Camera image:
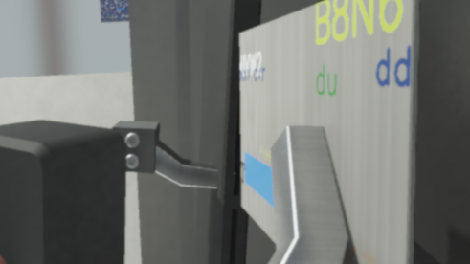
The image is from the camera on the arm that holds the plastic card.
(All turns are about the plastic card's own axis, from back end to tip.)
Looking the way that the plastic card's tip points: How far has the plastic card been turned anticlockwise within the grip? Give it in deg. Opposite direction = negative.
3
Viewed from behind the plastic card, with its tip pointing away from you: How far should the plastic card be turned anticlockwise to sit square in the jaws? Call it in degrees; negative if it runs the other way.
-3
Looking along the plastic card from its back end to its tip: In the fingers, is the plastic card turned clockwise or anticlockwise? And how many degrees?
anticlockwise, 3°
